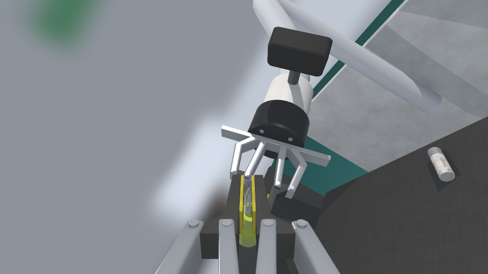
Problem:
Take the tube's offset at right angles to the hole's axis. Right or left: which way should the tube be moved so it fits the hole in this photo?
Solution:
right
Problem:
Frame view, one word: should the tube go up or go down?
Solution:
up
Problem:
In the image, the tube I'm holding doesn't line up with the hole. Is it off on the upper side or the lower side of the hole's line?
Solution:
lower
